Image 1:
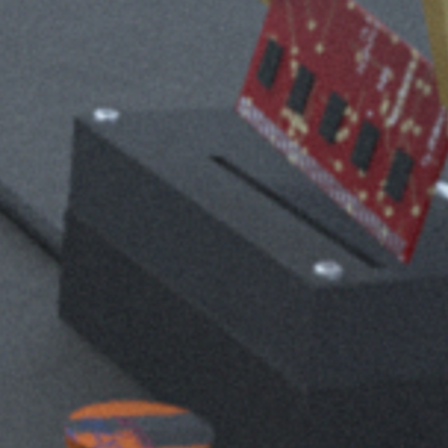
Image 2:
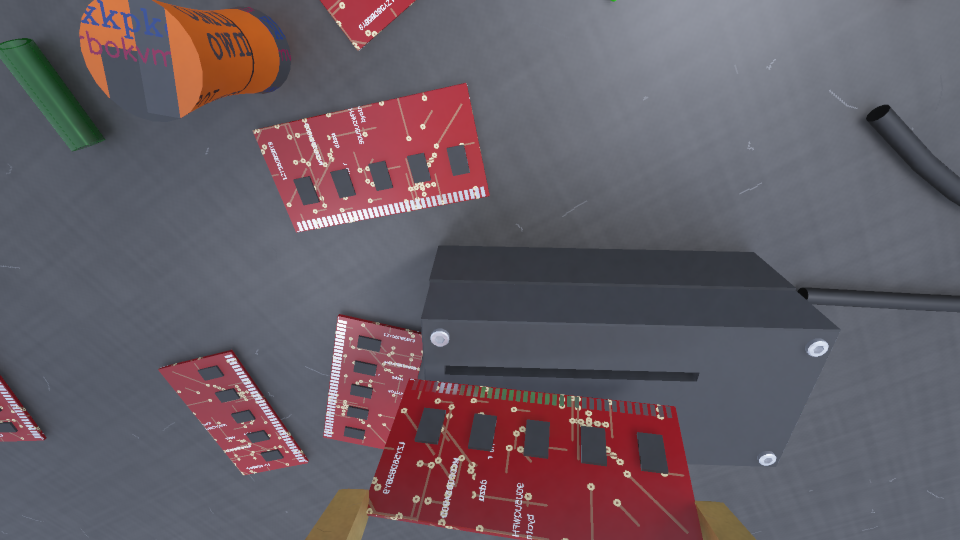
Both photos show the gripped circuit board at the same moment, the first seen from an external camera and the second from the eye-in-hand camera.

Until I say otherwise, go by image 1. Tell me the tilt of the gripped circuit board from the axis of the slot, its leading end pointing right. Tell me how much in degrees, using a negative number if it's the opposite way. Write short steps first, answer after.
Leading end at [318, 184]
30 mm back along its center line: [362, 55]
If it were straight, that would be at [332, 48]
The difference has a component of 31.4 px right
At about 4.79 px/mm, that's 31.4 / 4.79 = 6.6 mm
Its tail end leans asin(6.6 / 30) = 13° that way, so its leading end points left
Final answer: -13
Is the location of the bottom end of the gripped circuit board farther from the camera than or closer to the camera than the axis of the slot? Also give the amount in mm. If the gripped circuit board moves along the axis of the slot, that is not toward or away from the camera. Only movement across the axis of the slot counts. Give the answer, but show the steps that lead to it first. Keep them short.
Image 1: leading end at [318, 184], slot at [293, 209]
Image 2: leading end at [536, 393], slot at [570, 373]
Let g be the gap along the axis, d the offset away from image 1's camera, and s the offset to the right in image 1
s ≈ 4.8 mm
In image 1 it looks 6.0 mm out along the axis: 0.95 g + 0.31 d = 6.0
In image 2 it looks -10.6 mm across the axis (right is positive): 0.71 d - 0.71 s = -10.6
Solving: g = 9.6 mm, d = -10.1 mm
Final answer: 10.1 mm closer
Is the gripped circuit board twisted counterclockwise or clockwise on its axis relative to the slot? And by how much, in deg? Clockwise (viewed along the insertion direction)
2 degrees counterclockwise
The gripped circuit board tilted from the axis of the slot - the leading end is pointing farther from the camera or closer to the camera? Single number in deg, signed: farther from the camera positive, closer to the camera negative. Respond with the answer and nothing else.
+2
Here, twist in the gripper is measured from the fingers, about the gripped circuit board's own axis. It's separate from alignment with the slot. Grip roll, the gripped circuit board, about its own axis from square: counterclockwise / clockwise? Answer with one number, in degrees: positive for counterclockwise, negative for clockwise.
+3
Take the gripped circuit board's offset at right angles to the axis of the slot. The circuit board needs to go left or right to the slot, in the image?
Left
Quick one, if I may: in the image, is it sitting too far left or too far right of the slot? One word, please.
right
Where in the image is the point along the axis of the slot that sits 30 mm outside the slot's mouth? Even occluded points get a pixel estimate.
[306, 76]
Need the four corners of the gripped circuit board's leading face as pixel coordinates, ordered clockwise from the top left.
[237, 113], [243, 113], [405, 260], [399, 259]
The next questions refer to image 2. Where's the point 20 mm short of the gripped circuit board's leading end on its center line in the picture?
[530, 459]
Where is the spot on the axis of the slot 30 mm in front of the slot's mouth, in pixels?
[588, 456]
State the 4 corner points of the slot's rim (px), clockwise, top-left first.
[444, 365], [699, 372], [696, 381], [444, 374]
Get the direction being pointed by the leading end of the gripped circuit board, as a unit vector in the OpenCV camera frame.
[0.16, -0.61, 0.78]
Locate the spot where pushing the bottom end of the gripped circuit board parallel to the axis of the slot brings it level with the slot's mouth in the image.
[533, 370]
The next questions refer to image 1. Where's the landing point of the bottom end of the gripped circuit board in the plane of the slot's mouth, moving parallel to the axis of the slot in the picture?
[314, 226]
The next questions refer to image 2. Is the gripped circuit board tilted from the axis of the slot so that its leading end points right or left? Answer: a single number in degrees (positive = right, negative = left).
+9
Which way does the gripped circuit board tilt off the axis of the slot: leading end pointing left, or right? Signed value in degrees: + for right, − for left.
+9
